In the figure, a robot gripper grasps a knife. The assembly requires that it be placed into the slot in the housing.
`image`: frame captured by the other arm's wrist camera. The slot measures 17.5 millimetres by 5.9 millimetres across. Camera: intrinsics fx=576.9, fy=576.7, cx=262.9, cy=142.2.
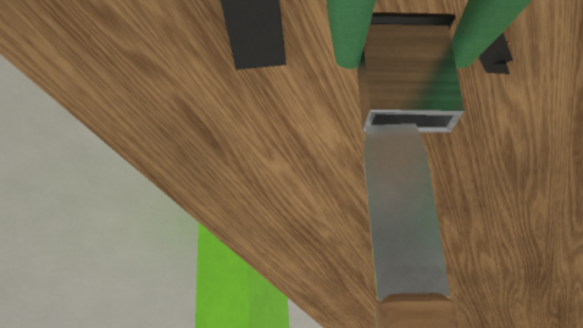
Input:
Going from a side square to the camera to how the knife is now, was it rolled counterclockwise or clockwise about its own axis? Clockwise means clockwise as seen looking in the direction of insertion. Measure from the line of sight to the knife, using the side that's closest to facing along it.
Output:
Clockwise

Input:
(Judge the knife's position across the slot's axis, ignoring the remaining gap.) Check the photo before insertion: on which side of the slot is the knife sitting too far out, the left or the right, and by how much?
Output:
The left, 4.8 mm

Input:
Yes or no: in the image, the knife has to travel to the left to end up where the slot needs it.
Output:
No

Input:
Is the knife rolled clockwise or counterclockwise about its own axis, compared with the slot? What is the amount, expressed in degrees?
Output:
Counterclockwise, 6.0°

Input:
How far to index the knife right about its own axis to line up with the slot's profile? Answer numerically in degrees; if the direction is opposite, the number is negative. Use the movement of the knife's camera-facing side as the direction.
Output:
6.0

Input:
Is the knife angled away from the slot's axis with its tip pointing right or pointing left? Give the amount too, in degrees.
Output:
Left, 0.5°

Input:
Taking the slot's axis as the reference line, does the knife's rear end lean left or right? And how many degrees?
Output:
Right, 0.5°

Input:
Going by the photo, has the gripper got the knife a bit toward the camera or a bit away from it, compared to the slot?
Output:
A bit toward the camera, 1.5 mm.

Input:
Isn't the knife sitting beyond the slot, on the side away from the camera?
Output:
No
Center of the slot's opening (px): (412,122)
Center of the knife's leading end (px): (390,125)
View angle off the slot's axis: 60.7°
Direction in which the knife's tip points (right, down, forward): [0.00, -0.86, 0.50]
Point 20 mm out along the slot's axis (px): (424,204)
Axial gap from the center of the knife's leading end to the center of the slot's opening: 0.9 mm
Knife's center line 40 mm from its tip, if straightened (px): (412,304)
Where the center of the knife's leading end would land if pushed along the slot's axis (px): (390,122)
